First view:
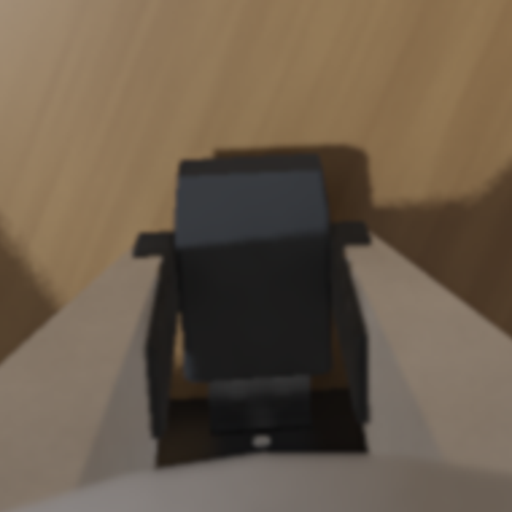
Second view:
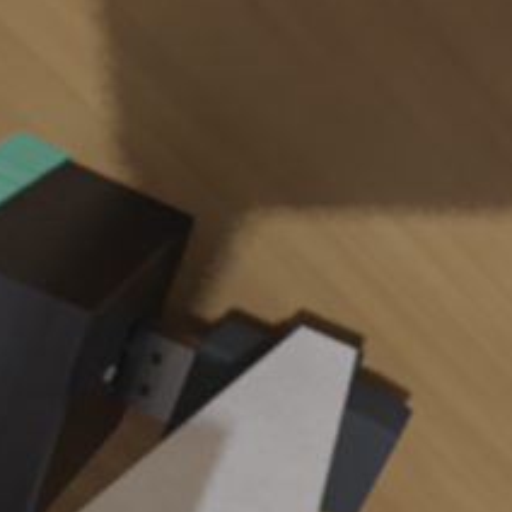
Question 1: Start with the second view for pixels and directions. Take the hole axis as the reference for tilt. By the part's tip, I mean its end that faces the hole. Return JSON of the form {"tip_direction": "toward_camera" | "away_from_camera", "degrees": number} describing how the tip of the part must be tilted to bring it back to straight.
{"tip_direction": "toward_camera", "degrees": 2}
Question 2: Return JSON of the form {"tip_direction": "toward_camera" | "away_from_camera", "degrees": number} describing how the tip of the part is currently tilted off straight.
{"tip_direction": "away_from_camera", "degrees": 2}
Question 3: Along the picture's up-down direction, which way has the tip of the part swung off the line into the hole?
Upward
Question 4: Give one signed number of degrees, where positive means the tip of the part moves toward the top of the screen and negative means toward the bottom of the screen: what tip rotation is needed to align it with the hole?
-2
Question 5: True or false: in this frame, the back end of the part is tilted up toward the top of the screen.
False
